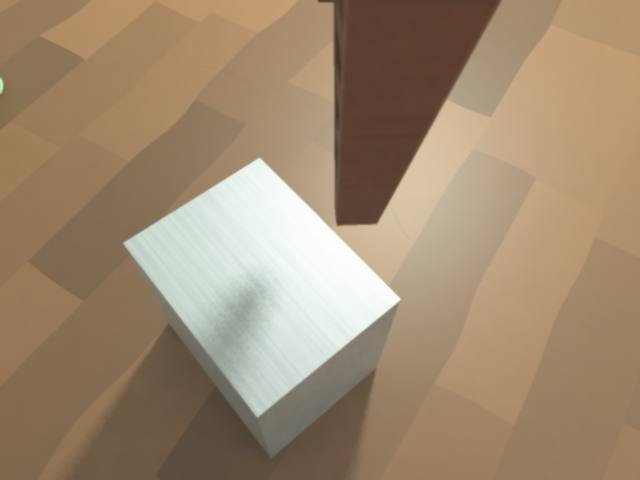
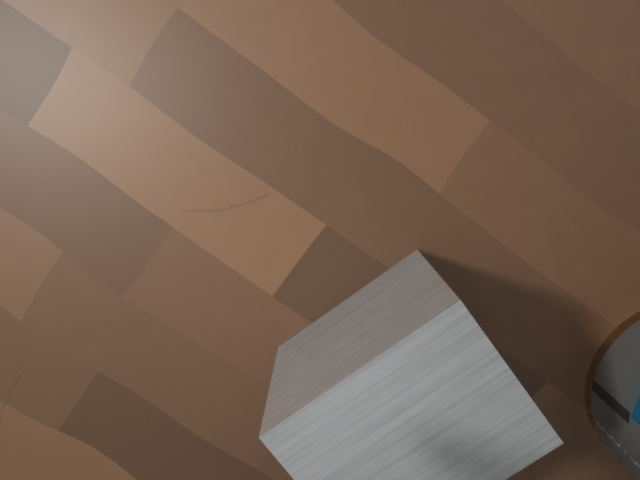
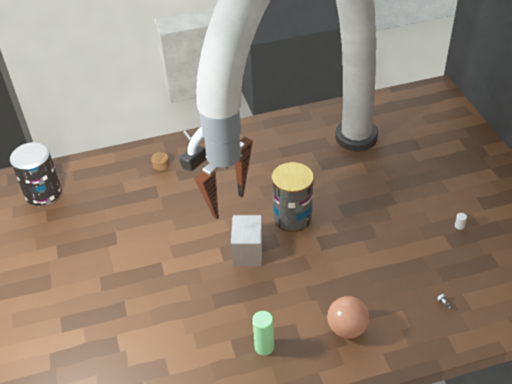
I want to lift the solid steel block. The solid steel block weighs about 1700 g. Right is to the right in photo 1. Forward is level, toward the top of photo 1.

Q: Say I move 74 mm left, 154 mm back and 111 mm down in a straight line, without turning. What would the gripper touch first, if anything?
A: The can
